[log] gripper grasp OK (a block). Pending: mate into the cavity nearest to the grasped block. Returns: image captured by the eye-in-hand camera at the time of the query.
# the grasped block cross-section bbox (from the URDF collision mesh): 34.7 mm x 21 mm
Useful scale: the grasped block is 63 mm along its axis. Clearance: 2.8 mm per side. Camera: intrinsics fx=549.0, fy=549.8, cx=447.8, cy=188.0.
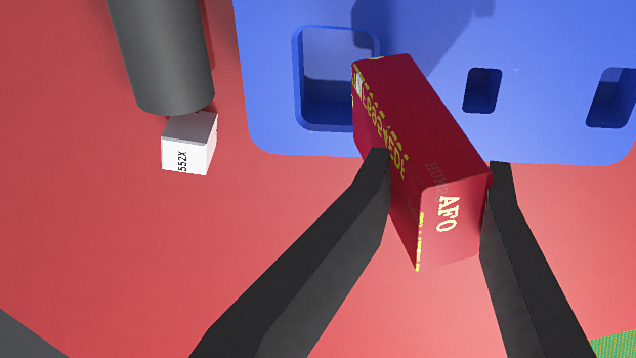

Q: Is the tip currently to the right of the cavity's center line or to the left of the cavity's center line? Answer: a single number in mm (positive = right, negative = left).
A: 16.1
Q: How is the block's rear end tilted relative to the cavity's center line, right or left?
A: Right
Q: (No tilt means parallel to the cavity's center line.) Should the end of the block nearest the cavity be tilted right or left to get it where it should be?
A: right
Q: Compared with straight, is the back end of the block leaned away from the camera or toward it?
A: Away from the camera
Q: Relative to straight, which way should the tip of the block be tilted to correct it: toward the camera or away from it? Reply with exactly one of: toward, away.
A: away
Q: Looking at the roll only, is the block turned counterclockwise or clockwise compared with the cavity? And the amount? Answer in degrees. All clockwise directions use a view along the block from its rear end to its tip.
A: Counterclockwise, 3.2 deg
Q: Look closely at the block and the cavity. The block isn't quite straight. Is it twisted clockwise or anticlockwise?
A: anticlockwise
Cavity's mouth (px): (336, 82)
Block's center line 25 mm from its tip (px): (406, 143)
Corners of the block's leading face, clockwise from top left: (350, 60), (411, 52), (407, 133), (353, 144)
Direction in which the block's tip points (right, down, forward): [-0.40, -0.66, 0.64]
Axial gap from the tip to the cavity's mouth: 13.4 mm
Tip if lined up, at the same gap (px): (334, 102)
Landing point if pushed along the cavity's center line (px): (380, 80)
